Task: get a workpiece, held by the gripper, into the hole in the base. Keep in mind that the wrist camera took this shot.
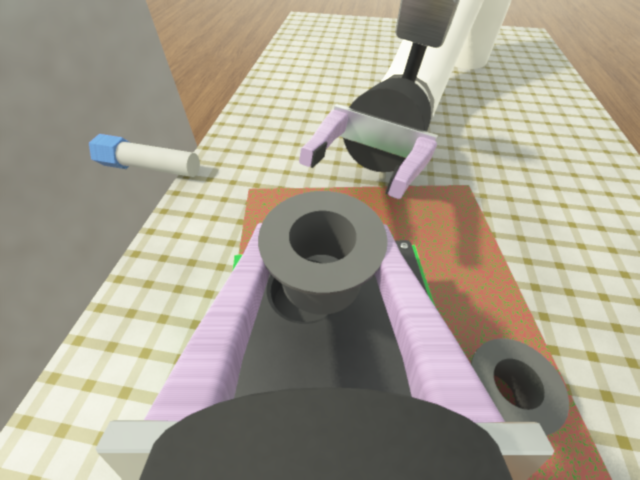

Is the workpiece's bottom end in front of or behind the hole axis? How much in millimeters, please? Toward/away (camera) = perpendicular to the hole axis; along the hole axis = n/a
In front, 6 mm
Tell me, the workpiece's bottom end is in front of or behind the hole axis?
In front
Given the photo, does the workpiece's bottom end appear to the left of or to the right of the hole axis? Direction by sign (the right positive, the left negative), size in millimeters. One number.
8
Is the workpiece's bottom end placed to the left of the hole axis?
No
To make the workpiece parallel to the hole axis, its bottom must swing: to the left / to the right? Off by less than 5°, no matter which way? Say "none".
none
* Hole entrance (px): (305, 286)
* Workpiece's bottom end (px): (321, 277)
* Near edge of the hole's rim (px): (305, 320)
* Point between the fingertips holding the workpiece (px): (322, 234)
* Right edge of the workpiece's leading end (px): (361, 276)
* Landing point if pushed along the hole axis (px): (321, 296)
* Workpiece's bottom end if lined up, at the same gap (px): (304, 267)
